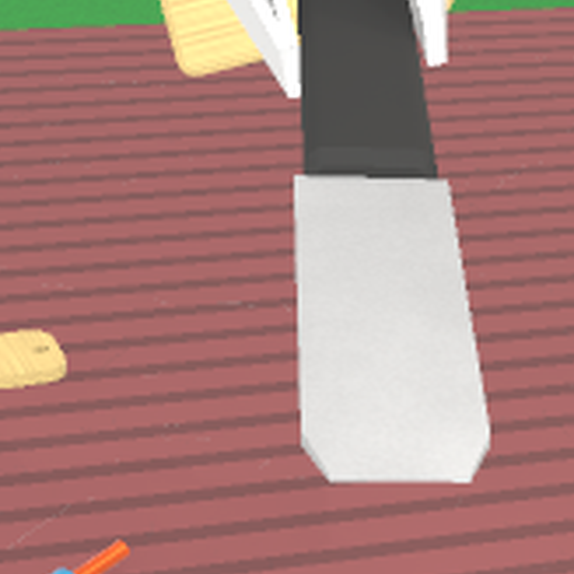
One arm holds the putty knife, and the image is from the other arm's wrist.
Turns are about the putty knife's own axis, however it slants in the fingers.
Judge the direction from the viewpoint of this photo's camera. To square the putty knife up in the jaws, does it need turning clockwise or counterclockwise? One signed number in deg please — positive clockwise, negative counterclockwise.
-13
